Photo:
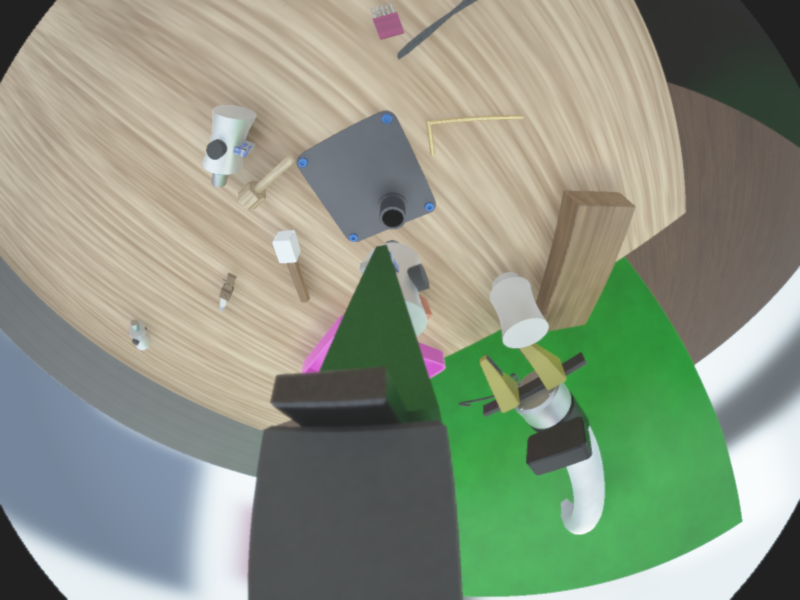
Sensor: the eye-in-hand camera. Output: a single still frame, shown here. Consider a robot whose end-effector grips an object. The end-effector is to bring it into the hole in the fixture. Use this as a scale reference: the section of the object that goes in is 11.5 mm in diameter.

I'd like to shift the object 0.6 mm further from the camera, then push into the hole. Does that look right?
Yes. It's already straight, so go ahead.
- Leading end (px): [392, 248]
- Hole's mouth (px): [392, 218]
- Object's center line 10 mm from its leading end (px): [392, 260]
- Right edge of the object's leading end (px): [402, 248]
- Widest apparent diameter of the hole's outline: 21 px
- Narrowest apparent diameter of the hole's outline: 18 px
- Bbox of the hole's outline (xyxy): [382, 209, 403, 227]
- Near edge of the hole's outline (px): [392, 209]
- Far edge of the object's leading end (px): [392, 256]
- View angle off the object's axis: 36 deg
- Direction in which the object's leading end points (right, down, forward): [-0.02, -0.71, 0.70]
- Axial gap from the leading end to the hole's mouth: 32.8 mm
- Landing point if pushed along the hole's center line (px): [392, 218]
